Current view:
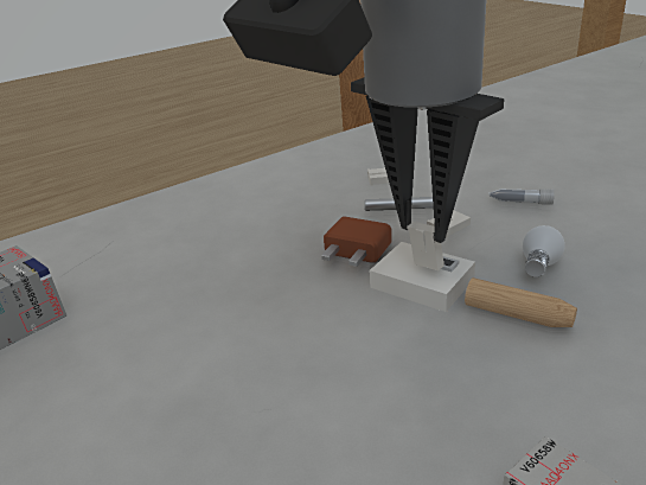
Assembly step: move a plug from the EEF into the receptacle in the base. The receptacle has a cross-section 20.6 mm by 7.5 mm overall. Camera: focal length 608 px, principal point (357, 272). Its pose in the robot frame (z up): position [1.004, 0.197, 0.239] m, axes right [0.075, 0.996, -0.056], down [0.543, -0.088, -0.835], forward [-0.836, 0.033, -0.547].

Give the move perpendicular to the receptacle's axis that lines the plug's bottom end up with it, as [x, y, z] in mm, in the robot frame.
[-11.4, 8.6, 0.0]
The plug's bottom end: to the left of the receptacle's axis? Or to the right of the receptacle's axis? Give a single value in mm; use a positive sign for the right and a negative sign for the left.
-6.3
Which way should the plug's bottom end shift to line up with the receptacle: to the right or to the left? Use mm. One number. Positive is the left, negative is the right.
-6.3
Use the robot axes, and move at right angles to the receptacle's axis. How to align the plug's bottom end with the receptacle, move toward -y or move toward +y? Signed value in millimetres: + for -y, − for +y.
-8.6
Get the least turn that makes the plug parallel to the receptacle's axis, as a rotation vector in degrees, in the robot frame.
[-7, 3, 0]
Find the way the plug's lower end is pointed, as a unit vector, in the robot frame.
[0.05, 0.13, -0.99]
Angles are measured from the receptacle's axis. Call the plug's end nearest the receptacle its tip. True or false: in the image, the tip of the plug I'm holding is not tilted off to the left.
True
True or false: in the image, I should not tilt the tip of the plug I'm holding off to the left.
False
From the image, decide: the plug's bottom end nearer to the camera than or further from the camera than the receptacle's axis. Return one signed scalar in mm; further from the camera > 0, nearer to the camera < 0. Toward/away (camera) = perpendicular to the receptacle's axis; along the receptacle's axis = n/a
-12.8
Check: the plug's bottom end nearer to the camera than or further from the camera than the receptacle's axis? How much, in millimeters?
Nearer, 12.8 mm
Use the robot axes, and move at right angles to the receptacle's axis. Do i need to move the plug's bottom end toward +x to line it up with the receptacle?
No
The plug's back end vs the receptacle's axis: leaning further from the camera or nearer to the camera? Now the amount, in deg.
Further, 2 degrees
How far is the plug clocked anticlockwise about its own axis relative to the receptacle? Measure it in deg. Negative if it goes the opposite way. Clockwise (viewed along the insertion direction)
-10
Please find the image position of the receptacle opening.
(438, 260)
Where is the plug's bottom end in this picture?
(429, 265)
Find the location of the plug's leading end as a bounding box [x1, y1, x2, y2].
[414, 259, 444, 271]
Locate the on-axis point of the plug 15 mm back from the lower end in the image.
(426, 245)
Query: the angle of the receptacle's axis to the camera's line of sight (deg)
58 degrees
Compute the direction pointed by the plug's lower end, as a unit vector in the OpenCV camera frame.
[0.19, 0.84, 0.50]
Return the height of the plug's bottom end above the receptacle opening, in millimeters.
3.9 mm
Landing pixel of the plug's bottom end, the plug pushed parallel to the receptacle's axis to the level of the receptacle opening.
(429, 270)
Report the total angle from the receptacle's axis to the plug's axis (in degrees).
8 degrees
